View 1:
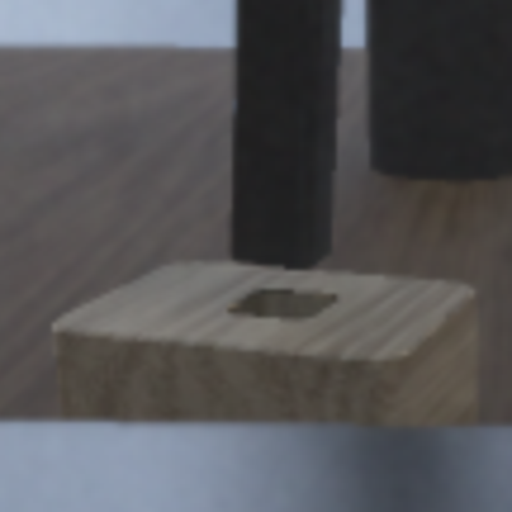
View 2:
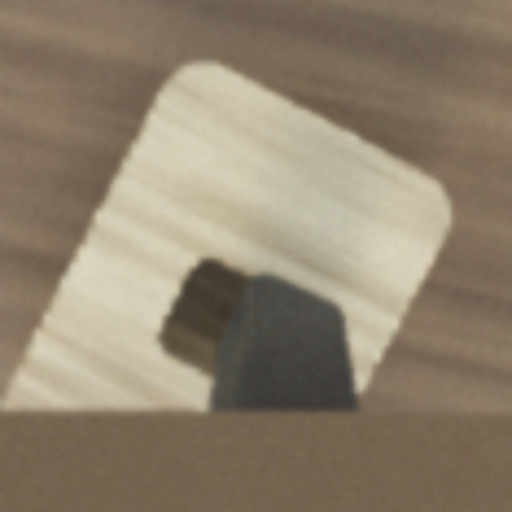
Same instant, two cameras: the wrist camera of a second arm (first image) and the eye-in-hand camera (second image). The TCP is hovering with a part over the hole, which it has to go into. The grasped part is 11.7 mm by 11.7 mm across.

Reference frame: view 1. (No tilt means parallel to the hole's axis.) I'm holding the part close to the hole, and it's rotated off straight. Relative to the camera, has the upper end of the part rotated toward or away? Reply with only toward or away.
toward

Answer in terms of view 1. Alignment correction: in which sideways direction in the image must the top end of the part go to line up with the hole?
Left

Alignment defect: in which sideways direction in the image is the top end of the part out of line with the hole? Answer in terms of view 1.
Right

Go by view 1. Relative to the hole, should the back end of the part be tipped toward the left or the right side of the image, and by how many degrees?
Toward the left side, 4 degrees

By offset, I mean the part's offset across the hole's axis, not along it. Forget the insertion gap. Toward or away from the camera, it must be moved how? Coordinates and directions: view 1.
Toward the camera
